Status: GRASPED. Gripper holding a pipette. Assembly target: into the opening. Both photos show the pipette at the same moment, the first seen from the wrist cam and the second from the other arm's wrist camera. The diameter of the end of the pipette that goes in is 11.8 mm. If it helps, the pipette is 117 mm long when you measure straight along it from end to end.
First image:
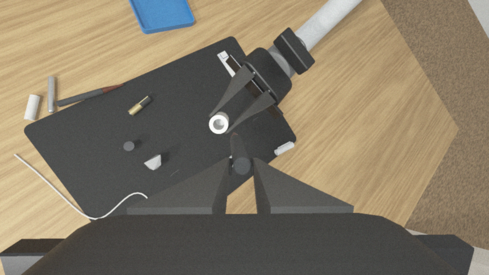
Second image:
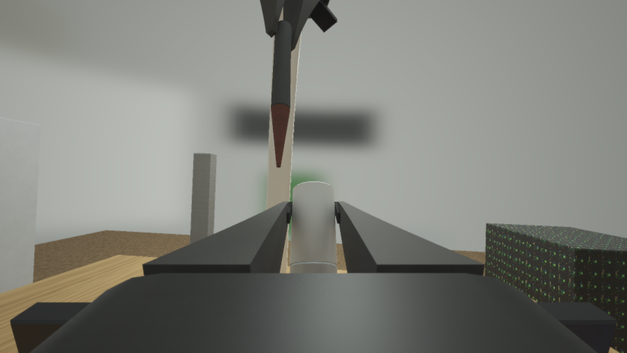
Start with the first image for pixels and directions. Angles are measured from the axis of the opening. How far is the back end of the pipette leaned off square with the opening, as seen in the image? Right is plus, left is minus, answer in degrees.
2°

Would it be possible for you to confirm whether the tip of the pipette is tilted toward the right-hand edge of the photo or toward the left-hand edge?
It is tilted toward the left-hand edge.

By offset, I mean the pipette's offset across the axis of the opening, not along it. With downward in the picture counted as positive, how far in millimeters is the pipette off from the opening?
+9 mm

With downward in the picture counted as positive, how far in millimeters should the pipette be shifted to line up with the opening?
-9 mm

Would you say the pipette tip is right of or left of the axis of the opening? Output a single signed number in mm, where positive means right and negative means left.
19

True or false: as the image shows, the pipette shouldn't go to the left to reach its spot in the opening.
False

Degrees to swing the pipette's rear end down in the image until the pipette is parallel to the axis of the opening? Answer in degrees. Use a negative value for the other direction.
0
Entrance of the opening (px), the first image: (218, 124)
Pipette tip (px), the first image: (234, 133)
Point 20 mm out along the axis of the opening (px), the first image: (217, 127)
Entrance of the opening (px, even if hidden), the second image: (313, 190)
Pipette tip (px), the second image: (278, 166)
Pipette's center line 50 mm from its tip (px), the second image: (280, 96)
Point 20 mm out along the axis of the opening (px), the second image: (313, 159)
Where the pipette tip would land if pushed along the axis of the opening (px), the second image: (277, 184)
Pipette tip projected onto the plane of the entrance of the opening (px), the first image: (234, 131)
